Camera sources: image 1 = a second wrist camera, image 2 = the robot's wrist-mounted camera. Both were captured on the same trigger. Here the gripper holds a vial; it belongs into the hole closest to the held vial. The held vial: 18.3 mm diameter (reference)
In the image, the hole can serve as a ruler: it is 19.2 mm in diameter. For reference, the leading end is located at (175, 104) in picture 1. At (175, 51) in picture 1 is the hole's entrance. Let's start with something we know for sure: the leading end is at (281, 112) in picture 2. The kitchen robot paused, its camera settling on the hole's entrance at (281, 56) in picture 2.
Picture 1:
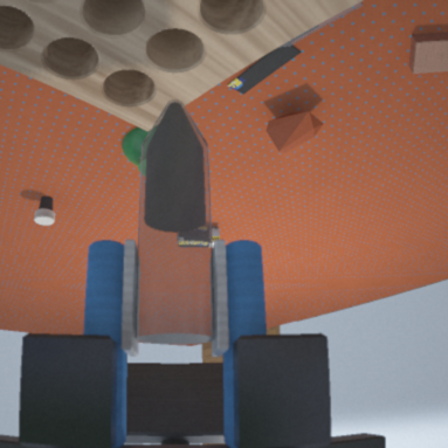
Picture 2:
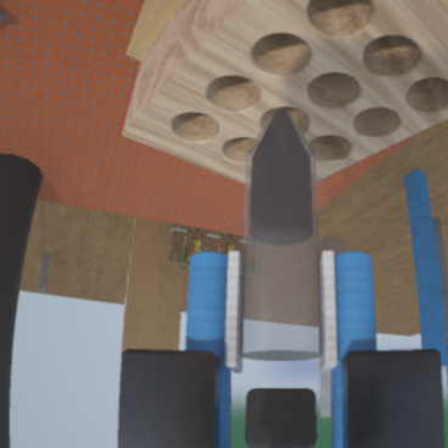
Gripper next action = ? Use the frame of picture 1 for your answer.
It's lined up and straight, so push it straight in.
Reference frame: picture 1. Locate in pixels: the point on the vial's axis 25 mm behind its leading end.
(175, 175)
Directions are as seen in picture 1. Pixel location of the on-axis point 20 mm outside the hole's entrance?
(175, 94)
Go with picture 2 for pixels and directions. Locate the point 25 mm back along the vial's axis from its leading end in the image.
(281, 186)
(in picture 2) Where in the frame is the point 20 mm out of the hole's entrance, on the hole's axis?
(281, 101)
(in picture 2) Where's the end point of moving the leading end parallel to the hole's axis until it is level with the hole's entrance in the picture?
(281, 56)
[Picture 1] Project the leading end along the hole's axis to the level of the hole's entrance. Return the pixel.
(175, 51)
